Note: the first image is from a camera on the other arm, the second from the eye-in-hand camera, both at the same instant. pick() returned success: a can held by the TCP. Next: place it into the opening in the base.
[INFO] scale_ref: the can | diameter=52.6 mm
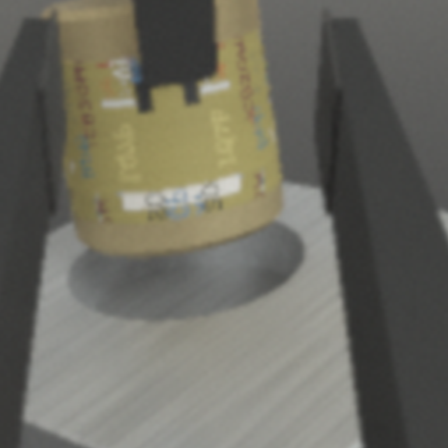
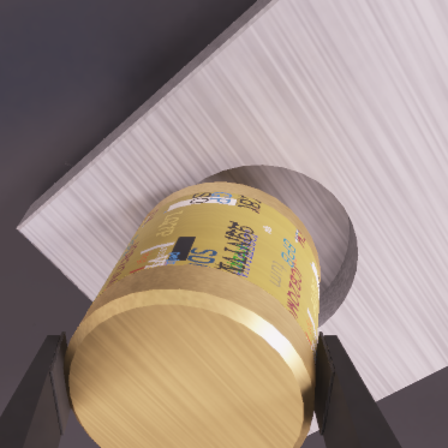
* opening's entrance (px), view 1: (185, 260)
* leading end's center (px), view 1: (181, 224)
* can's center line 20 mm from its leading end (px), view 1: (169, 146)
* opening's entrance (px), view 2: (253, 267)
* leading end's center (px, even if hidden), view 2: (223, 272)
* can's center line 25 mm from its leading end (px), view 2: (209, 321)
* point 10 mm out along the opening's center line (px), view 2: (254, 285)
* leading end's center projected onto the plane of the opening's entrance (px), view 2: (224, 262)
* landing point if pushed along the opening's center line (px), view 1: (184, 246)
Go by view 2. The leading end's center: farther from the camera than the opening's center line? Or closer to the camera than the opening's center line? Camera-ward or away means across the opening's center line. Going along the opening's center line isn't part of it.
closer
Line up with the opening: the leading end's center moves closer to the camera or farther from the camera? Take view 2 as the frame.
farther
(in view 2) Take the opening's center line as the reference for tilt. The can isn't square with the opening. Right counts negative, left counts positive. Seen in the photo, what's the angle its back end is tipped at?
8°
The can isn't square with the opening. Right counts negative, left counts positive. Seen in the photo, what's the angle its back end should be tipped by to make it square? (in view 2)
-8°
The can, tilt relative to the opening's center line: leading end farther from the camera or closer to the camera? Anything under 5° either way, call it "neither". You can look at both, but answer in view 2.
neither
